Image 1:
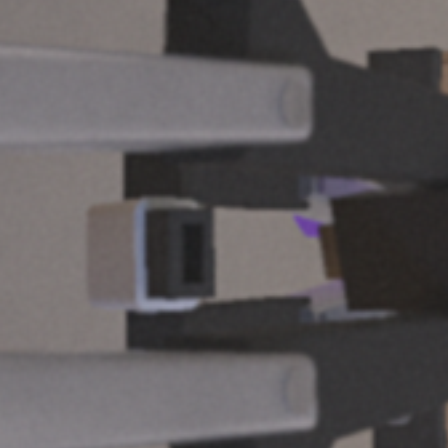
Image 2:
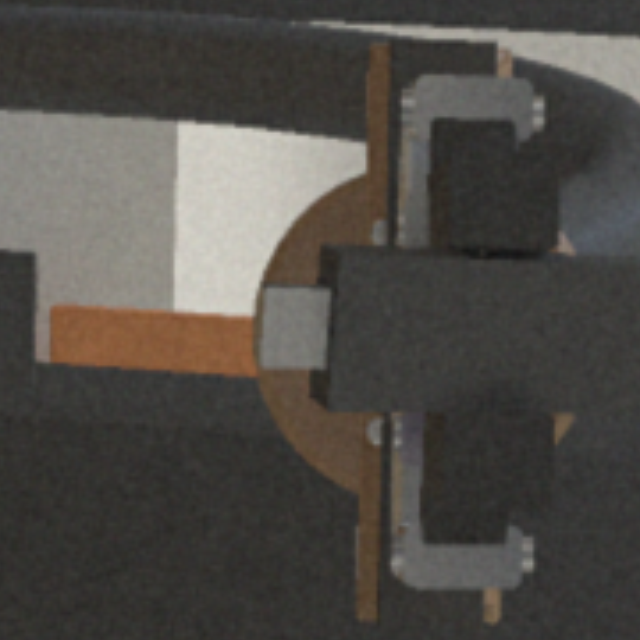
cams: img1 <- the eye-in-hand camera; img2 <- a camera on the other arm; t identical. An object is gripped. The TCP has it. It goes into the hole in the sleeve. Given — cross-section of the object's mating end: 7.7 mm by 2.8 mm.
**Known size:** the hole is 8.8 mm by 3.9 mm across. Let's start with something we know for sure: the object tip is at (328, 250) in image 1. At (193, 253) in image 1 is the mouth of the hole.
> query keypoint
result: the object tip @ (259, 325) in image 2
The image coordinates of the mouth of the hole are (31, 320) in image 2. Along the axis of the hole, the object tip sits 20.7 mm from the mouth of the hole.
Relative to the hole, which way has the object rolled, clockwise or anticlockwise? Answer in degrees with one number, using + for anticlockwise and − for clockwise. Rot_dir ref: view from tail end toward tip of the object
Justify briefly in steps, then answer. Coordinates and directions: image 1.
Across its tip, its midline runs from (323, 223) to (332, 278)
Matched to the hole, that would run from (327, 222) to (328, 278)
So it's rolled about 11° anticlockwise
Answer: 11
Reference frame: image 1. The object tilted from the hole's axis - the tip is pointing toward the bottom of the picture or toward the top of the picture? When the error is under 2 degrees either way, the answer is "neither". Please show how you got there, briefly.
Tip at (328, 250)
20 mm back along its center line: (423, 248)
If it were straight, that would be at (423, 248)
The difference has a component of 0.0 px toward the bottom of the picture
At about 7.88 px/mm, that's 0.0 / 7.88 = 0.0 mm
Its tail end leans asin(0.0 / 20) = 0° that way
Answer: neither
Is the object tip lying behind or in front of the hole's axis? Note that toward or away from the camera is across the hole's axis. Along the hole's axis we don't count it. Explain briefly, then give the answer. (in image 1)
Image 1: tip at (328, 250), hole at (193, 253)
Image 2: tip at (259, 325), hole at (31, 320)
Let g be the gap along the axis, d the offset away from image 1's camera, and s the offset downward in image 1
s ≈ 0.1 mm
In image 1 it looks 19.0 mm out along the axis: 0.53 g + 0.85 d = 19.0
In image 2 it looks 21.7 mm out along the axis: 0.99 g + 0.12 d = 21.7
Solving: g = 20.8 mm, d = 9.4 mm
Answer: behind
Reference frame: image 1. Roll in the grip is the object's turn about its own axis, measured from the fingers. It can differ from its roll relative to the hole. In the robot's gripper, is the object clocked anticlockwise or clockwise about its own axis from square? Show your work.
Across its tip, its midline runs from (323, 223) to (332, 278)
Square in the fingers, that would run from (327, 222) to (328, 278)
So it's rolled about 11° anticlockwise
Answer: anticlockwise
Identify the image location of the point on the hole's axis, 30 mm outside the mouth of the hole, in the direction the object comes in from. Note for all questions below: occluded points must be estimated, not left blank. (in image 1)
(315, 250)
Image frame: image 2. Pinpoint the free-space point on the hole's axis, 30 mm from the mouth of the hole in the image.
(324, 327)
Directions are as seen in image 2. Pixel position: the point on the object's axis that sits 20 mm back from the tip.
(455, 329)
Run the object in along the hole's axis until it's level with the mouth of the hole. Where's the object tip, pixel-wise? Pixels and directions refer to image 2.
(43, 319)
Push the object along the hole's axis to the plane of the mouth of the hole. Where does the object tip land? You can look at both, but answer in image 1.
(245, 252)
